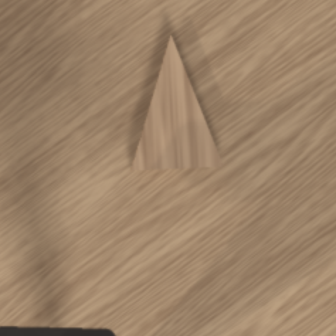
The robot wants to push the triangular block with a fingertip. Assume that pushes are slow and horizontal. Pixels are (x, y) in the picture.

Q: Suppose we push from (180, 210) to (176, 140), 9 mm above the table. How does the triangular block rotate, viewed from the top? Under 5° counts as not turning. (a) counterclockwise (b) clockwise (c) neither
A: c
